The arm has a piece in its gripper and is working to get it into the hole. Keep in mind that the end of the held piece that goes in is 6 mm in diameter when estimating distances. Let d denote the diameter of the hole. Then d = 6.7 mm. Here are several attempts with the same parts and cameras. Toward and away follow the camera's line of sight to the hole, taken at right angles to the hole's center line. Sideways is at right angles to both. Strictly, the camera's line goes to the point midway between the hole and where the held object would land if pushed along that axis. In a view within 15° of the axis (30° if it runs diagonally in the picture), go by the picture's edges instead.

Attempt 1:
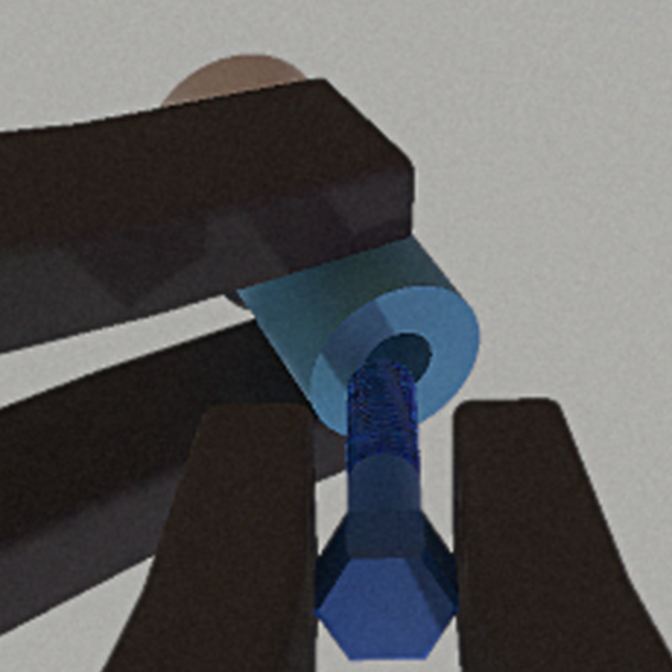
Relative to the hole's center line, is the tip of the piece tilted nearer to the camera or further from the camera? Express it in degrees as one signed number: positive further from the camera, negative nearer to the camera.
25
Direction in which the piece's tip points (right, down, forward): [-0.01, -0.49, 0.87]

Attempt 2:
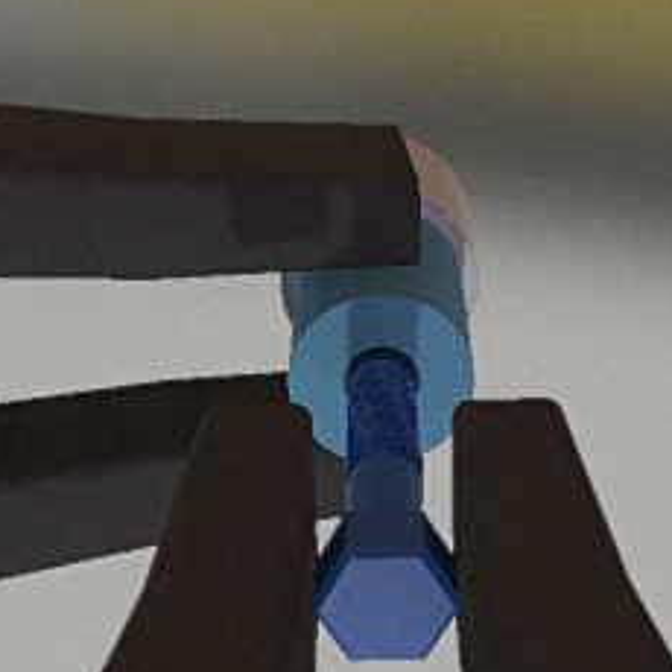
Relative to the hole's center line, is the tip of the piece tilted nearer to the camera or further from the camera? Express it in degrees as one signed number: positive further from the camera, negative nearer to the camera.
0
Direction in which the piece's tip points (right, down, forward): [-0.01, -0.49, 0.87]
